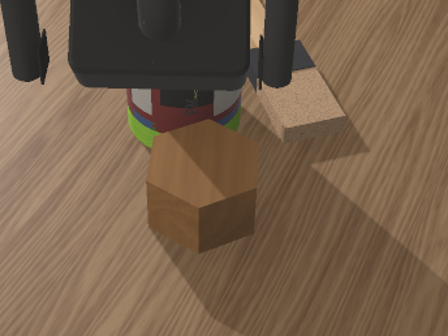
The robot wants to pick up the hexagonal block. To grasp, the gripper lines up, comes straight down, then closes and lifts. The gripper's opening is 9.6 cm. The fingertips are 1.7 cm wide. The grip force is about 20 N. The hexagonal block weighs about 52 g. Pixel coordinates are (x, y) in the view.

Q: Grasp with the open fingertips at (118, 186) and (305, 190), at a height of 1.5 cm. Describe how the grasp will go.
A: It's held firmly, and lifts cleanly.
